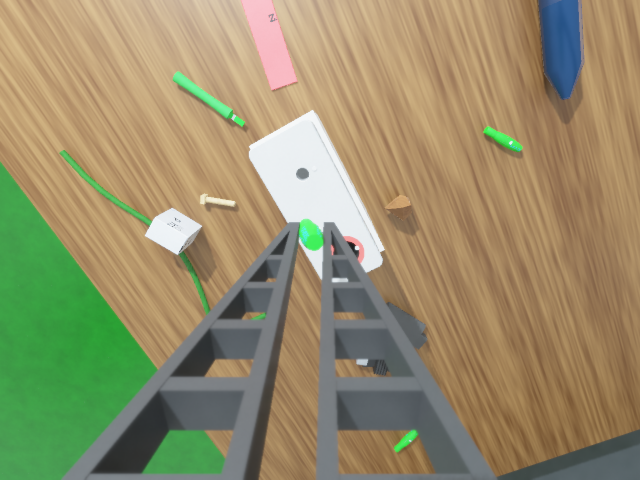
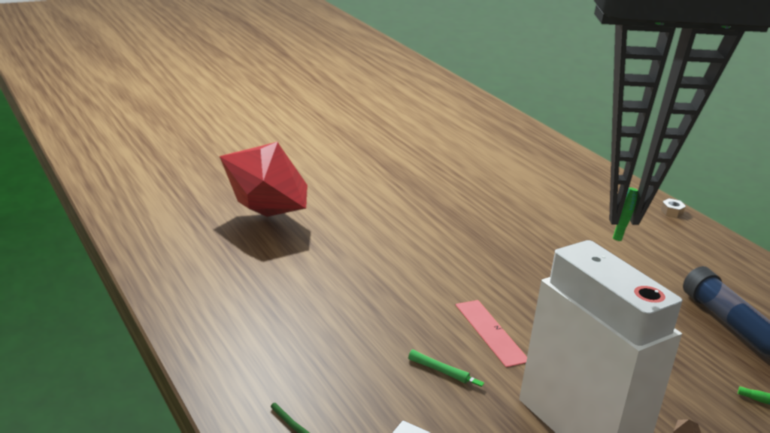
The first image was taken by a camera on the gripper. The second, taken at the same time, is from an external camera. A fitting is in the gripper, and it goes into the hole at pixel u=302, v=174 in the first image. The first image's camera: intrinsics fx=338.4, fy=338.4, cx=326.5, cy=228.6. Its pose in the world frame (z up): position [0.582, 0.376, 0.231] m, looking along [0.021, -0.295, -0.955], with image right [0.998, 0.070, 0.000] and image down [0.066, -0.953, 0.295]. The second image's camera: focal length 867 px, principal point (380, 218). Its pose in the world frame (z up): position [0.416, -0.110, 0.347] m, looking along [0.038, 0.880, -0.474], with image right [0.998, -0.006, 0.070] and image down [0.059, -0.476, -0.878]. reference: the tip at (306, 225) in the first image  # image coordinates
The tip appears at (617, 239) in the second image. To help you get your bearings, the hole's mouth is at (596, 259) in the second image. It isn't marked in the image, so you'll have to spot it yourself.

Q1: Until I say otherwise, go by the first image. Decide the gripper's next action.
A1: Tilt the fitting's rear end 8 deg to the left and 7 deg toward the bottom of the picture, pivoting on its tip. Shift the fitting 2.8 mm to the left and 17.0 mm toward the top of the picture. Then guide it straight in.

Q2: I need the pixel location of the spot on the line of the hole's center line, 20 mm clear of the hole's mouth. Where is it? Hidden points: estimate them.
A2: (299, 181)

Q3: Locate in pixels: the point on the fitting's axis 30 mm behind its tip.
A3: (313, 241)

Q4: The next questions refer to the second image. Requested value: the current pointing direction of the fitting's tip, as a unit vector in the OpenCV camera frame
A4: [-0.20, 0.92, 0.35]

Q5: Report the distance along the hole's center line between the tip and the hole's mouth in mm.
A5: 24.2 mm

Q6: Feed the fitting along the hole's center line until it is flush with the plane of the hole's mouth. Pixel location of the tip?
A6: (609, 273)

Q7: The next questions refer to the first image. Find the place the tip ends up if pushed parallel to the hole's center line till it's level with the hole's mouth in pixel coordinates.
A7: (309, 210)

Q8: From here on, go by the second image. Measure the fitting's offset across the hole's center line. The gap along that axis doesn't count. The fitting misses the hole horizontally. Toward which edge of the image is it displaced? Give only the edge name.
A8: right
